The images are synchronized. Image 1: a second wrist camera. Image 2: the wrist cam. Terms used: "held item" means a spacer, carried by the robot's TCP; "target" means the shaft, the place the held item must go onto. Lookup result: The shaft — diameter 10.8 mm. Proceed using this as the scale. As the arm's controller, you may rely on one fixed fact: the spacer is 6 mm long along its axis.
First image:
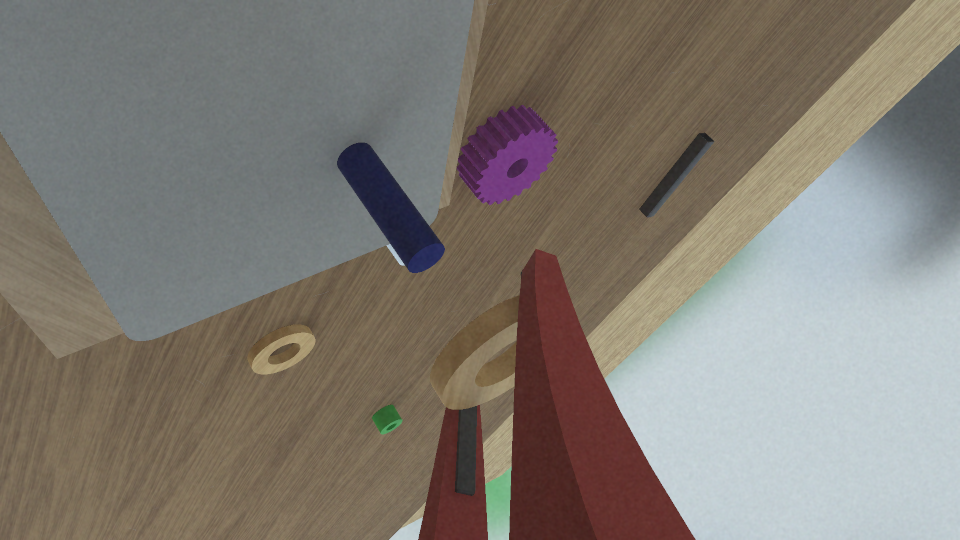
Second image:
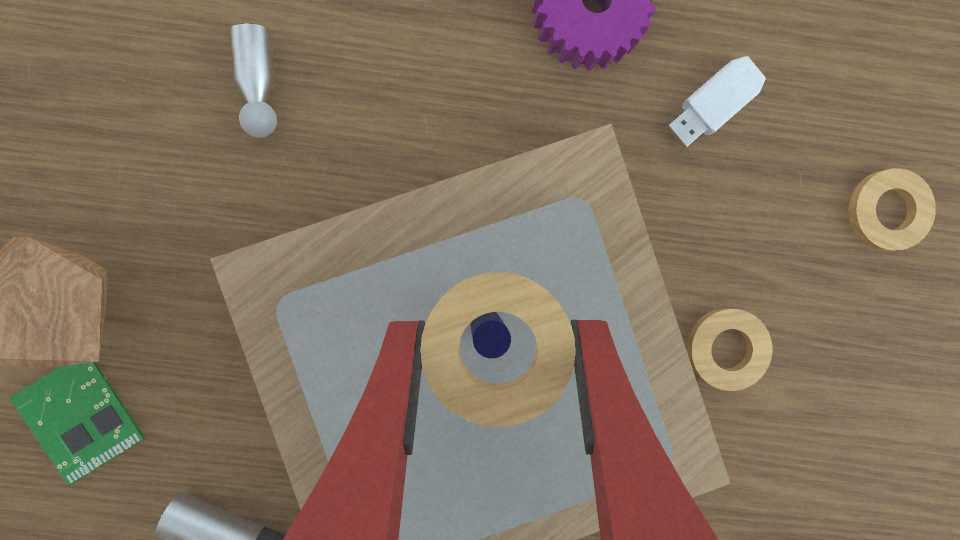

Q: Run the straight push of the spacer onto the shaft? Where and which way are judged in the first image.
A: Not yet. Tilt the spacer's back end 4 deg away from the camera, pivoting on its leading end. Then guide it straight on.
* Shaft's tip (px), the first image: (426, 258)
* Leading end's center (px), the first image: (494, 342)
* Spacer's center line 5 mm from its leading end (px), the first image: (506, 359)
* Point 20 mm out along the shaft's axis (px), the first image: (470, 319)
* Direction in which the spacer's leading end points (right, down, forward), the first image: [-0.54, -0.70, 0.46]
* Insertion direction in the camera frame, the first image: [-0.55, -0.73, 0.39]
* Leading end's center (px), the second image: (497, 346)
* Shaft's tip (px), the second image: (491, 339)
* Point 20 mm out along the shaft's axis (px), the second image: (496, 350)
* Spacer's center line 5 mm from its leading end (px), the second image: (497, 350)
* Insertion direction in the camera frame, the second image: [-0.05, -0.03, 1.00]
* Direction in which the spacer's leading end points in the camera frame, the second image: [0.01, -0.08, 1.00]
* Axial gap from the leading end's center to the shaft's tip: 28 mm
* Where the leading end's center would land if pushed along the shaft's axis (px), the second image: (491, 331)
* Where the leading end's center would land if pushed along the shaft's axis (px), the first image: (433, 257)

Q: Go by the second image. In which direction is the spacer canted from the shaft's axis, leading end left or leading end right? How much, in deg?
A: Right, 3 deg

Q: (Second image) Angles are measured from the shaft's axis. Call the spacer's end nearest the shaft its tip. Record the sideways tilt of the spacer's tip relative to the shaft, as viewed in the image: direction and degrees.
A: Right, 3°
